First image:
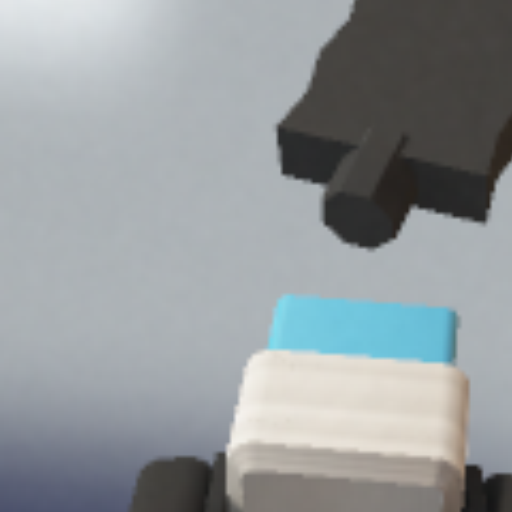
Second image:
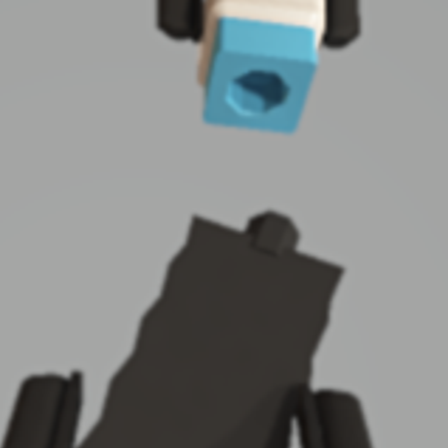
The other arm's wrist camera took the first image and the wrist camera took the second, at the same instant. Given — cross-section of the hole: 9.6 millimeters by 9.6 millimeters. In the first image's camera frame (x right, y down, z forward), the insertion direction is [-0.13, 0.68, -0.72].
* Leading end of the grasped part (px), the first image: (356, 221)
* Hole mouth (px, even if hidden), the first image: (363, 371)
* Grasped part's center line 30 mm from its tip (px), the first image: (448, 46)
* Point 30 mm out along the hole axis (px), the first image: (387, 199)
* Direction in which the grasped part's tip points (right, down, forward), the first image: [-0.39, 0.78, -0.49]
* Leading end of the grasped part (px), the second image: (272, 233)
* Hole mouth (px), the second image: (257, 94)
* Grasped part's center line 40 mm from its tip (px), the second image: (207, 396)
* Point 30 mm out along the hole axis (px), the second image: (256, 229)
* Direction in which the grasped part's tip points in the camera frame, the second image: [0.31, -0.67, 0.67]
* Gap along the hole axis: 29 mm
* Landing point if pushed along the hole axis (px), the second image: (273, 105)
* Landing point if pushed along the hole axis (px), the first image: (330, 386)

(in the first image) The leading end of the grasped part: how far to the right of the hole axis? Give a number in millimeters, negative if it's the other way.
-3

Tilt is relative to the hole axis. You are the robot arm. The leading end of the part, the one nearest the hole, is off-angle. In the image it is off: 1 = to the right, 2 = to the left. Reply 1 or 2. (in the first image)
2

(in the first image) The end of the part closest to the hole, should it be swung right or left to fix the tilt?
It should be swung right.

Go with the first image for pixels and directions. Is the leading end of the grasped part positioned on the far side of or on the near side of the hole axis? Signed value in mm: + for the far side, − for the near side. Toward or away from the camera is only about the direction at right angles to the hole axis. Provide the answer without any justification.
+2

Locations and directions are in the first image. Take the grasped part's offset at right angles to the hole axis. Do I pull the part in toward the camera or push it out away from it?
Pull it in toward the camera, 2 mm.

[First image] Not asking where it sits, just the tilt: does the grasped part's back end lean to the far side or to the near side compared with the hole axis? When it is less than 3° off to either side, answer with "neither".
Near side

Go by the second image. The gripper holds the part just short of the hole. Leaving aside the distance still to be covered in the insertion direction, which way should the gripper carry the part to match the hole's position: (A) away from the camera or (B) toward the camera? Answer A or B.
B

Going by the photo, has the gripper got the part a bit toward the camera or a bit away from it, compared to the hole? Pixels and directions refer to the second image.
A bit away from the camera, 3 mm.
